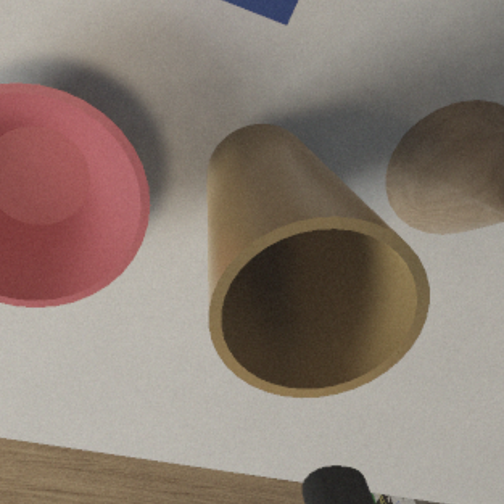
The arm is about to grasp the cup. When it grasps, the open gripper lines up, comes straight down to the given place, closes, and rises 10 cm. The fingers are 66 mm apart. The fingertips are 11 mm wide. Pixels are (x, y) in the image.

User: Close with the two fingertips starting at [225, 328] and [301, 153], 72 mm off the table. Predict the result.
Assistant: It's held firmly, and lifts cleanly.
